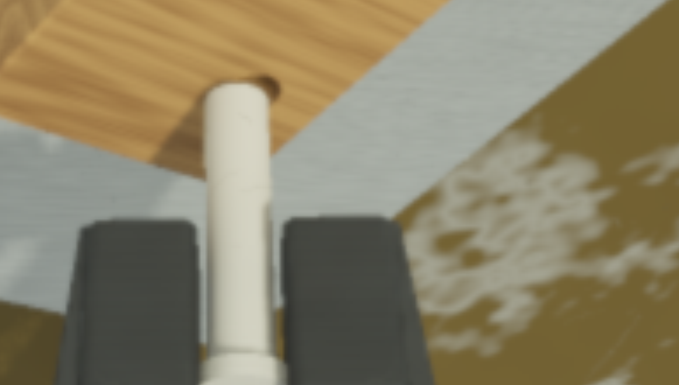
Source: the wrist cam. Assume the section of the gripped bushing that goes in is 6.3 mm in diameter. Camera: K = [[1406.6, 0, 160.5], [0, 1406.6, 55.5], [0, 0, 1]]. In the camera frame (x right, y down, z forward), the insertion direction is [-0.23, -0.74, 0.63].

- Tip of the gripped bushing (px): [236, 102]
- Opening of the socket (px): [250, 96]
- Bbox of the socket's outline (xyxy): [218, 74, 281, 117]
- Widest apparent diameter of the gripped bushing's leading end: 62 px
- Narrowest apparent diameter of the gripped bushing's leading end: 36 px
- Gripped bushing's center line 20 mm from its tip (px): [240, 276]
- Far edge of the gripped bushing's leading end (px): [242, 119]
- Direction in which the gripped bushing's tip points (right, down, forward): [0.01, -0.79, 0.62]
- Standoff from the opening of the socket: 1.8 mm
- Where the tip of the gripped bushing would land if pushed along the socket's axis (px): [231, 88]
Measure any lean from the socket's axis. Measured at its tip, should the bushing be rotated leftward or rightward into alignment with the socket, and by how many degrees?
Leftward, 14°
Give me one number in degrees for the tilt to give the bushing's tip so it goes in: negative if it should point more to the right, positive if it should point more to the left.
+14°
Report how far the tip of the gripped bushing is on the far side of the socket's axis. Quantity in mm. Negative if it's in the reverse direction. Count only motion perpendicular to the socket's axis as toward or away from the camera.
-2.3
